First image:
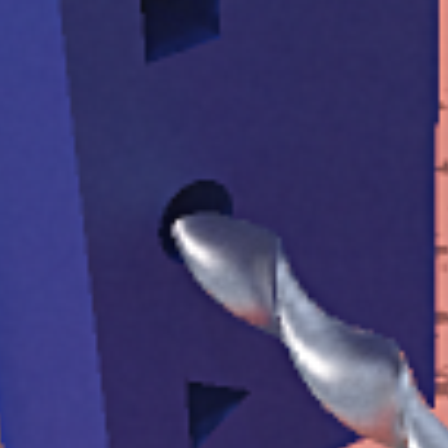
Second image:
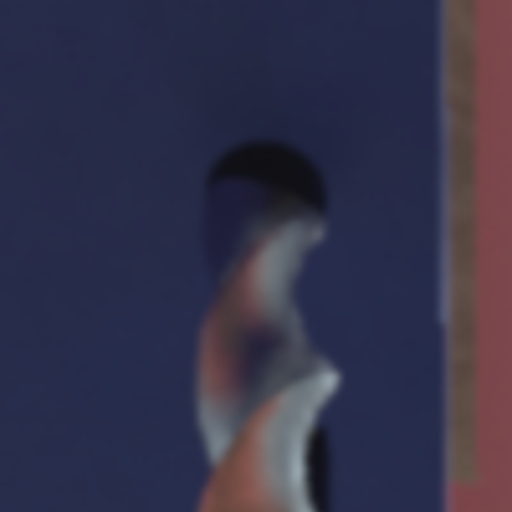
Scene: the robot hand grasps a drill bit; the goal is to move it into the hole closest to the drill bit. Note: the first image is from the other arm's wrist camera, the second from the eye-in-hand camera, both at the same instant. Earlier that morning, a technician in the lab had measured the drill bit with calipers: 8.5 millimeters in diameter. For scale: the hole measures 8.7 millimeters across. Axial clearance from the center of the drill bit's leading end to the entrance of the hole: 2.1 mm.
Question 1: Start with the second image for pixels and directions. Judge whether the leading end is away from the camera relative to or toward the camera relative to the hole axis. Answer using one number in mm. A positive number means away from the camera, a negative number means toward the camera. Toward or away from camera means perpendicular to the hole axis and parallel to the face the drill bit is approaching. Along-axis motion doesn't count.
0
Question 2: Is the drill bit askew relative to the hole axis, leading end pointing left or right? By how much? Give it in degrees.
5 deg left
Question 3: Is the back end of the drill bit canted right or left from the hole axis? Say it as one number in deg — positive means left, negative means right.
-5
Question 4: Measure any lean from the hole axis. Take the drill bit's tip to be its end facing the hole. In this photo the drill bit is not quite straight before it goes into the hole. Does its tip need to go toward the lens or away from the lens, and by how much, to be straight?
Toward the lens, 3°
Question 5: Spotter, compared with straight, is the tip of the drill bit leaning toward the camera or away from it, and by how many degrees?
Away from the camera, 3°
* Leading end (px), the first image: (208, 231)
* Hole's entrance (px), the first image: (196, 222)
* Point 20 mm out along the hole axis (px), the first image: (318, 309)
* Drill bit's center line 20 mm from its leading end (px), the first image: (315, 332)
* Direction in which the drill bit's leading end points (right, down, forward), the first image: [-0.53, -0.61, 0.60]
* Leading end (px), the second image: (263, 210)
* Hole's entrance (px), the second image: (265, 197)
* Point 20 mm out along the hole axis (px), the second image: (239, 341)
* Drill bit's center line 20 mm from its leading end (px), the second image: (266, 348)
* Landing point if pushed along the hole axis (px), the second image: (265, 197)
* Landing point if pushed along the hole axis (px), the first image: (196, 222)
